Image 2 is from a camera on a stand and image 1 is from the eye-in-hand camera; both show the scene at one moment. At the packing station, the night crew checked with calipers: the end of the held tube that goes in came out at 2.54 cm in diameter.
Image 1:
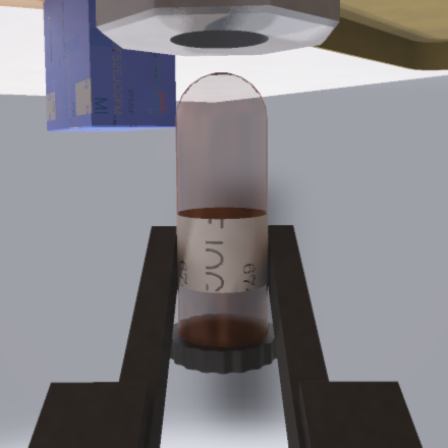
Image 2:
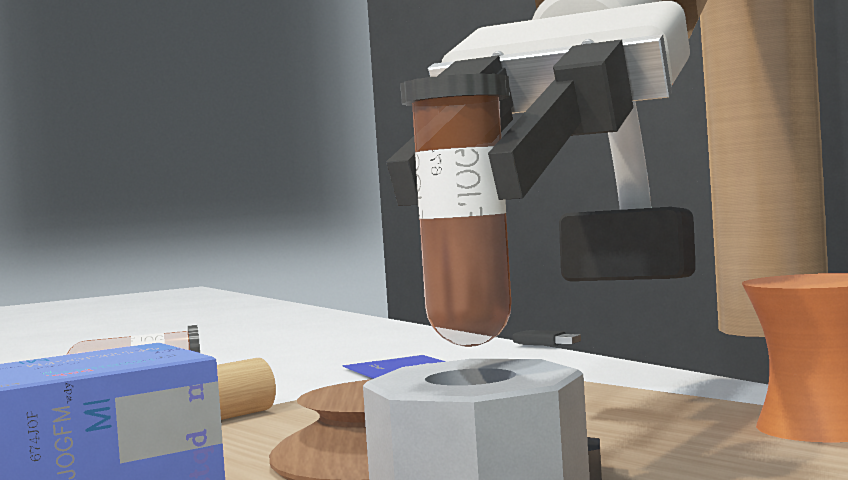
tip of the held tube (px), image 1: (221, 73)
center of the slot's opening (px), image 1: (219, 40)
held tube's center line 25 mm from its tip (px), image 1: (221, 164)
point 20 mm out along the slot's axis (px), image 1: (219, 113)
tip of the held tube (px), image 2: (470, 345)
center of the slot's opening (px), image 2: (470, 376)
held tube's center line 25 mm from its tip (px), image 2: (465, 261)
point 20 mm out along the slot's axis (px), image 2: (466, 309)
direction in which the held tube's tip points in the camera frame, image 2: [0.06, 1.00, 0.04]
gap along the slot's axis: 9.1 mm
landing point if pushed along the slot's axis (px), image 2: (472, 376)
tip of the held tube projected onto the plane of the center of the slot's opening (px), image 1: (220, 39)

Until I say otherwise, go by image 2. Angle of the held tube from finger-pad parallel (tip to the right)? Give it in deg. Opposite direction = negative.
0

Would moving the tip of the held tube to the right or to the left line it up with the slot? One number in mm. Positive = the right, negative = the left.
-0.8

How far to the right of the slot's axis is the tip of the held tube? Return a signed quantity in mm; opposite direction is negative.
0.8

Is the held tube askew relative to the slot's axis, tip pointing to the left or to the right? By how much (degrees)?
0°
